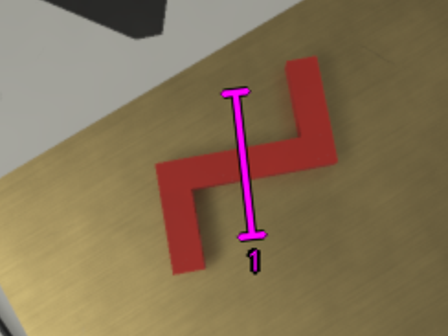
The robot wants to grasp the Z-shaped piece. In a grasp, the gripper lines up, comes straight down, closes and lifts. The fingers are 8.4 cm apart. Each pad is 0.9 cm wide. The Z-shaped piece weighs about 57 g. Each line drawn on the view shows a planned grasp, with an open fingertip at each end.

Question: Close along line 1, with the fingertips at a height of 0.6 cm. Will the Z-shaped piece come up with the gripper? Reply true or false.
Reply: true
